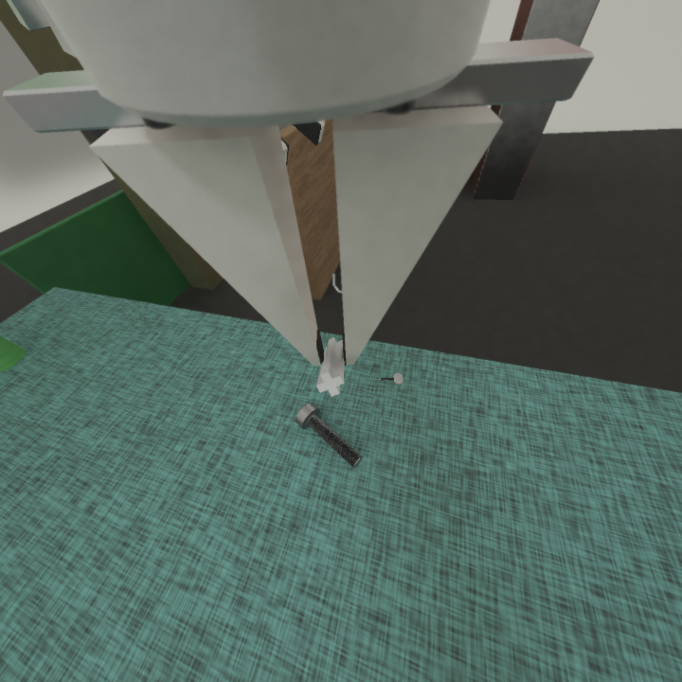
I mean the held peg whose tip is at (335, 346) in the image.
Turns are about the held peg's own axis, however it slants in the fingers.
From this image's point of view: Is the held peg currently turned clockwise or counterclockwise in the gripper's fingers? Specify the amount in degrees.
counterclockwise, 22.4 degrees

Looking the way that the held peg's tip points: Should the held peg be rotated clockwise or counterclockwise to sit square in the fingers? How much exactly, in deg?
clockwise, 22.4 degrees

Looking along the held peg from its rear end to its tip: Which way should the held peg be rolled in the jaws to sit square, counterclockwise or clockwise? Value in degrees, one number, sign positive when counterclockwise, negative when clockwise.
-22.4

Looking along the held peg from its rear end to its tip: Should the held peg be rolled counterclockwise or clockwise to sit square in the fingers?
clockwise
